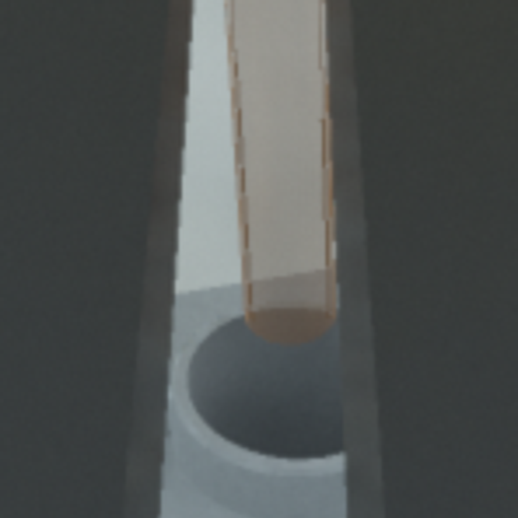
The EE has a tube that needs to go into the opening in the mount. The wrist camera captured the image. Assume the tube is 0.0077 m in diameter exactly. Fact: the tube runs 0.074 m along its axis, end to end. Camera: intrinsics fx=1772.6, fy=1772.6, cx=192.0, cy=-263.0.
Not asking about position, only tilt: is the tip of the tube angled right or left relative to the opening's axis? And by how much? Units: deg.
Right, 3°

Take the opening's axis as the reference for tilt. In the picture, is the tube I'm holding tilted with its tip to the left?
No

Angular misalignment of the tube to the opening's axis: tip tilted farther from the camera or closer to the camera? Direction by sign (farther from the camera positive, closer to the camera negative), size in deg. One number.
4

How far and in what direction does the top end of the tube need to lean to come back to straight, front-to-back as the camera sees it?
4° away from the camera

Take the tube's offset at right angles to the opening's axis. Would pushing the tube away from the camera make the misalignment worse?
Yes

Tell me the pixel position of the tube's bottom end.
[290, 310]

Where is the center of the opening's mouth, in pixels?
[293, 379]

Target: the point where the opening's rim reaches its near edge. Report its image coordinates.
[292, 459]

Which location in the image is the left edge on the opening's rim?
[187, 374]

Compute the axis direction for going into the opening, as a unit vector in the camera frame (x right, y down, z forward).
[0.00, 0.93, 0.37]

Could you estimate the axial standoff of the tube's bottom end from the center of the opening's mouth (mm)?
2.4 mm

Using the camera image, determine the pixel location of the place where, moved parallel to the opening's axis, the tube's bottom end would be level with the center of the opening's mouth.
[289, 333]
